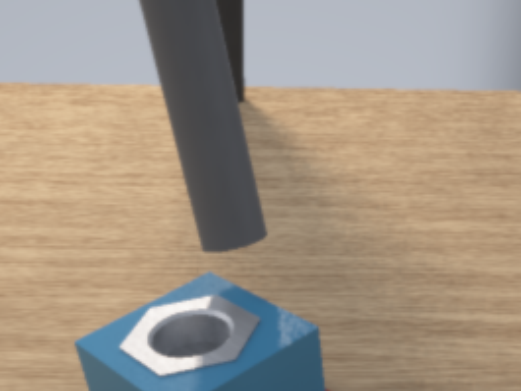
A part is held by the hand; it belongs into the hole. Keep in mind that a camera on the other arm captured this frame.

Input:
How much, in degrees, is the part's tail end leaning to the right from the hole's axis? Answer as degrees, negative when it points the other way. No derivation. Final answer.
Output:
-4
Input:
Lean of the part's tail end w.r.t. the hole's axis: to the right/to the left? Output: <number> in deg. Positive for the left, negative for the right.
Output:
+4
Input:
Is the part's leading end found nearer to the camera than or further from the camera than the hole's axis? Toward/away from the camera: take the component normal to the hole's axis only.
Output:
further
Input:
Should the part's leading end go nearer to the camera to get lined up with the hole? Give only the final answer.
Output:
yes
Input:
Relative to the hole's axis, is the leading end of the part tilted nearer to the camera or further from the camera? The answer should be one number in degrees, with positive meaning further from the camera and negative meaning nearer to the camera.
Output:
-14
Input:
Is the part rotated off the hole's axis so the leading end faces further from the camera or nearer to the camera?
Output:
nearer
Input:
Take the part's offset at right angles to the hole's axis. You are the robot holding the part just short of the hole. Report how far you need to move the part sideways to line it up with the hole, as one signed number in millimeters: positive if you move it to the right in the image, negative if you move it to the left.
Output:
-21 mm
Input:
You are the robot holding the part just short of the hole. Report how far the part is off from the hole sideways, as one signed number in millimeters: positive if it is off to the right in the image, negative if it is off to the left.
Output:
+21 mm
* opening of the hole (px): (190, 332)
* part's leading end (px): (234, 241)
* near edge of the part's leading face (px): (236, 249)
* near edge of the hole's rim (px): (193, 354)
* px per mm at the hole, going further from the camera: 1.6
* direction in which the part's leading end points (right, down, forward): [0.22, 0.90, 0.38]
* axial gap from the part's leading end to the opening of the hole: 15 mm
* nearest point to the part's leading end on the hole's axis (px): (182, 295)
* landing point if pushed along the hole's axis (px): (240, 277)
